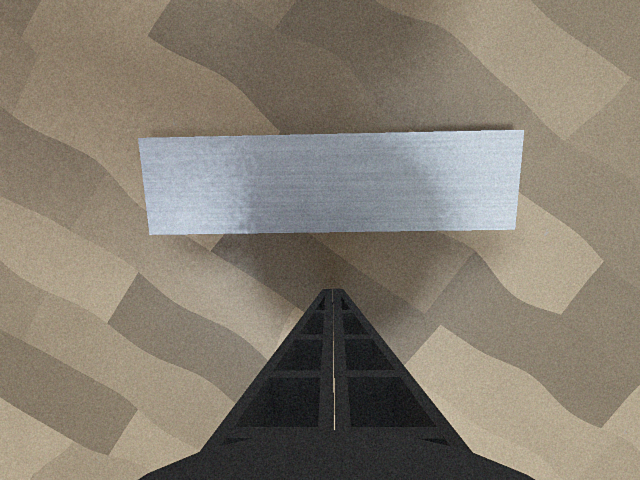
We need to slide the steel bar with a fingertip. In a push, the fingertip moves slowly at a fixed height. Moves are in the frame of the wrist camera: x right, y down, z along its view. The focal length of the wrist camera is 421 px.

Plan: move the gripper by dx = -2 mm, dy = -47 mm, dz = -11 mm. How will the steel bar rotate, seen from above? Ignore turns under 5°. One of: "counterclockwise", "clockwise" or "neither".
neither

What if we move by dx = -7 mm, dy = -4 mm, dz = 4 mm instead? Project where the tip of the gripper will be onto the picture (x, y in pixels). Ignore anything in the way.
(316, 283)
